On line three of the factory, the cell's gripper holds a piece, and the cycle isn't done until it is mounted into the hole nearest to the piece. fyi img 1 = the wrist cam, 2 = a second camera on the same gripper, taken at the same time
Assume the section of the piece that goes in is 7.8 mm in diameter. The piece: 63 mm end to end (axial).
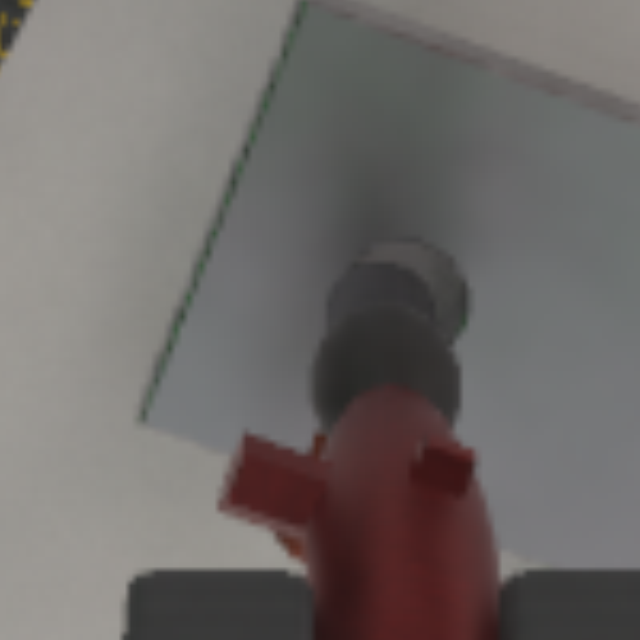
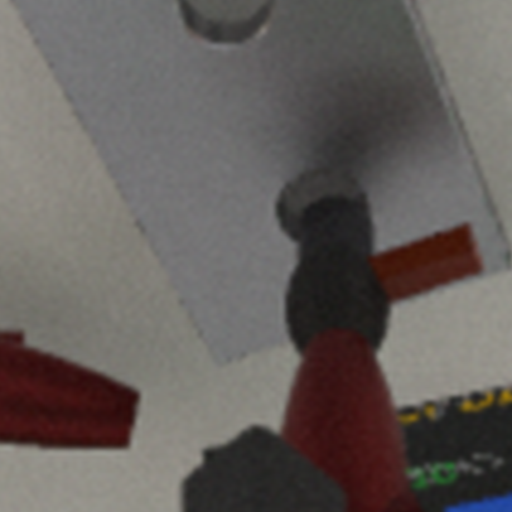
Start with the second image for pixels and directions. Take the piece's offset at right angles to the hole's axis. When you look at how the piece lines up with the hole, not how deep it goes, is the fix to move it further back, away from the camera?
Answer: No
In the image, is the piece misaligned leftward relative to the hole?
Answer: No
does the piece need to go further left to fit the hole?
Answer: yes
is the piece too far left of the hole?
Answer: no
